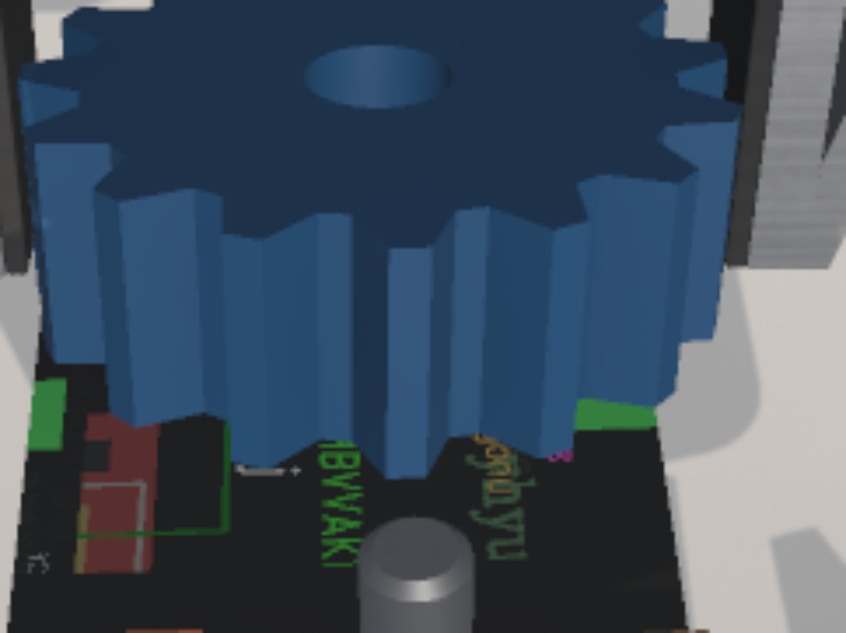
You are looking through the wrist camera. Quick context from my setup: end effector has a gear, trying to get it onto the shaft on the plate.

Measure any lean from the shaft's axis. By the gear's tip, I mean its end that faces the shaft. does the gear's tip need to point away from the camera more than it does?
yes
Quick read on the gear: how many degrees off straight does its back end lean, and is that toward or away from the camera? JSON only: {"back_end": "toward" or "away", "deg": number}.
{"back_end": "away", "deg": 11}
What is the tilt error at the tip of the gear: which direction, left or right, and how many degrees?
Left, 2°
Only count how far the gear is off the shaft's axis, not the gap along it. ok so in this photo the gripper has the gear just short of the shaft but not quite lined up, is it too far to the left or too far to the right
too far to the left
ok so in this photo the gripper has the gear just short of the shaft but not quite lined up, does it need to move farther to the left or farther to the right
farther to the right
